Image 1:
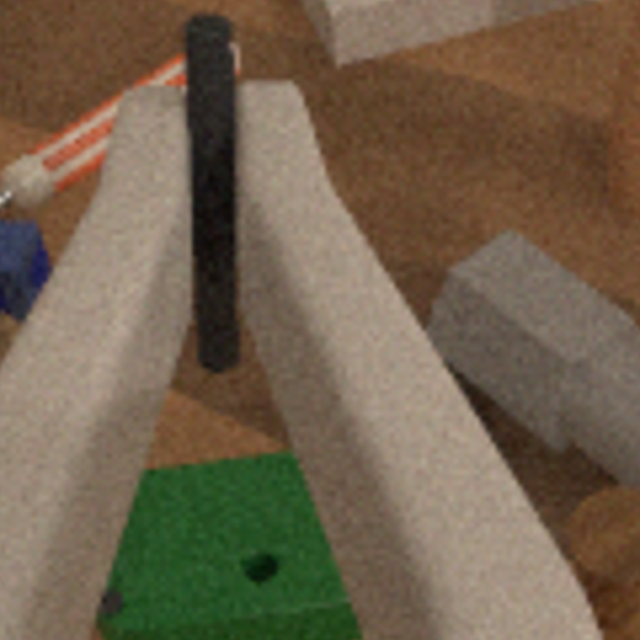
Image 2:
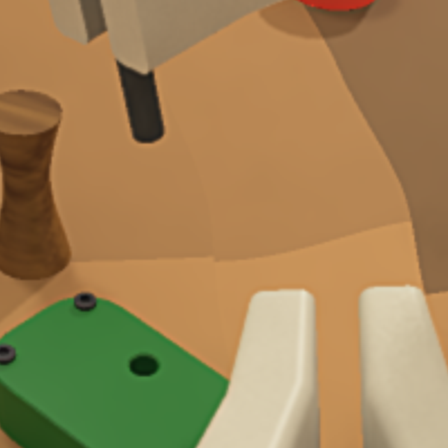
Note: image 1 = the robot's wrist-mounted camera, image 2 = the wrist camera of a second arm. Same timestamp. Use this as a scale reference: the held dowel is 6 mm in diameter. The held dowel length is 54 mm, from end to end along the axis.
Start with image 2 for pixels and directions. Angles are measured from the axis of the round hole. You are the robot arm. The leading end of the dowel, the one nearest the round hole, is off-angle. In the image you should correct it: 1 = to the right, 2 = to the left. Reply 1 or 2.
2

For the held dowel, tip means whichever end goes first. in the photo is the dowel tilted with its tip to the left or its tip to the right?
right
